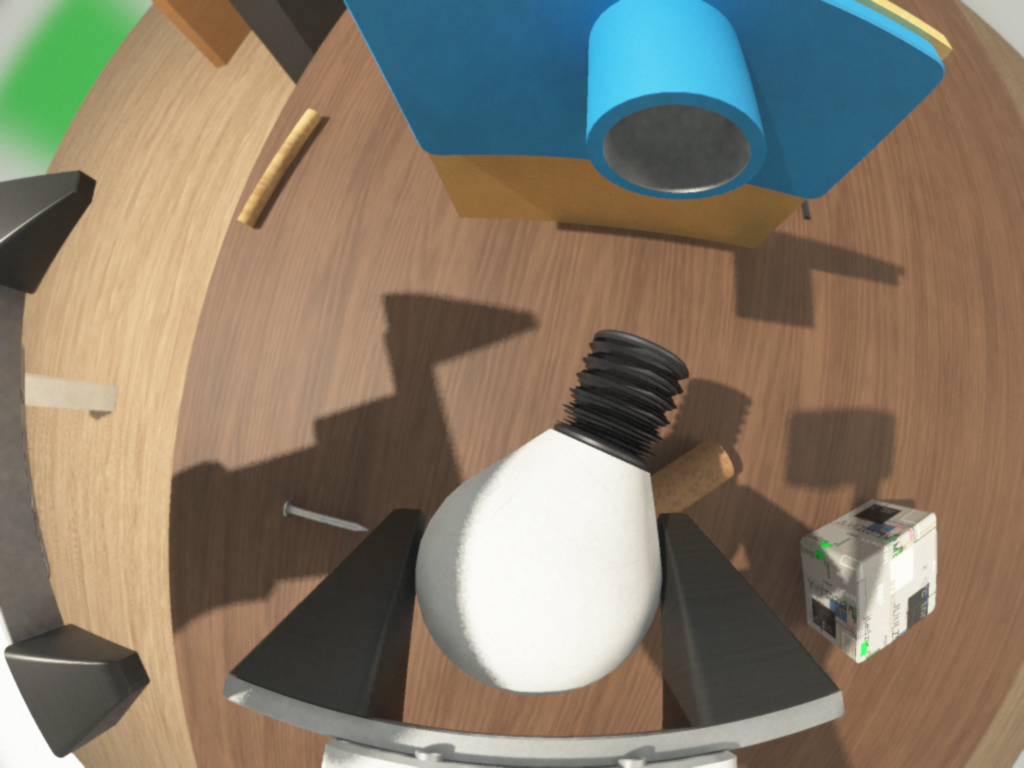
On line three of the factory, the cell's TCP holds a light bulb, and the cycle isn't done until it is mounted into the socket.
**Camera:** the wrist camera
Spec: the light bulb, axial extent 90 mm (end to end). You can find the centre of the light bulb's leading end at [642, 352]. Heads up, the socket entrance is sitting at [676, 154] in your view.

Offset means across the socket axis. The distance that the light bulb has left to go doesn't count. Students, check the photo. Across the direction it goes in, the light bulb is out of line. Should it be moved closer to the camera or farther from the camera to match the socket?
Closer

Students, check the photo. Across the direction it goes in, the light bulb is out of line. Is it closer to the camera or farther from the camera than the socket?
Farther

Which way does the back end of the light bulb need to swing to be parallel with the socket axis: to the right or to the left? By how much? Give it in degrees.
18° right

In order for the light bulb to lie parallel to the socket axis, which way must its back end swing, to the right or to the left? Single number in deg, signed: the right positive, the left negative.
18
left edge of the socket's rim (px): [603, 154]
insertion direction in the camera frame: [0.11, -0.99, 0.08]
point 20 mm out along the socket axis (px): [681, 251]
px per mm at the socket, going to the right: 5.4

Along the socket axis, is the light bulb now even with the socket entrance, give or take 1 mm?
no
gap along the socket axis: 30.6 mm
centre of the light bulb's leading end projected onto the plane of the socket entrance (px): [646, 237]
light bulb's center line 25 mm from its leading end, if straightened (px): [633, 455]
